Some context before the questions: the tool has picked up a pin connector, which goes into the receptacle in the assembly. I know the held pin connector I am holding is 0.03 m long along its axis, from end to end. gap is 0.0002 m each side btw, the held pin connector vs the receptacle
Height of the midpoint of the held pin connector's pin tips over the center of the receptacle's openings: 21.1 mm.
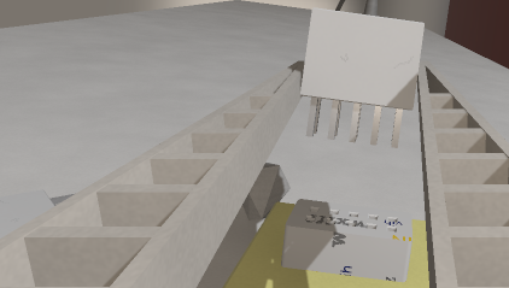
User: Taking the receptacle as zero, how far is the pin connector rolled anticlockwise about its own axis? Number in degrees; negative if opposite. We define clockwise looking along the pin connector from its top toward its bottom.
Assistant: 0.3

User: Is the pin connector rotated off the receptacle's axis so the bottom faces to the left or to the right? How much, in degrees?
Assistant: Left, 0.4°
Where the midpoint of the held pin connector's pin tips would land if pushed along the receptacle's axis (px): (342, 221)

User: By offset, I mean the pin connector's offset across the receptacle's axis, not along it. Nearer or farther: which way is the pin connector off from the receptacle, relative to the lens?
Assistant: Nearer

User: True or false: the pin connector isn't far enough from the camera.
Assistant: True
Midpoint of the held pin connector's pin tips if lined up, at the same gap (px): (362, 138)
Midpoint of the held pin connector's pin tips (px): (353, 139)

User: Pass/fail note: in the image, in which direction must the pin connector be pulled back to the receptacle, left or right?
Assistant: Right

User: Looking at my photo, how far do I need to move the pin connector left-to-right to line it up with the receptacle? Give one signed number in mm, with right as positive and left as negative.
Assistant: +2 mm
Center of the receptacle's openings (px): (352, 218)

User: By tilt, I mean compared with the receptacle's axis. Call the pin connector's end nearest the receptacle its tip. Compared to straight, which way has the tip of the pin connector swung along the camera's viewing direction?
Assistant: Toward the camera

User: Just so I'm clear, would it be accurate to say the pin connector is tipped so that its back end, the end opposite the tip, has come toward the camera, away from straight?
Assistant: No
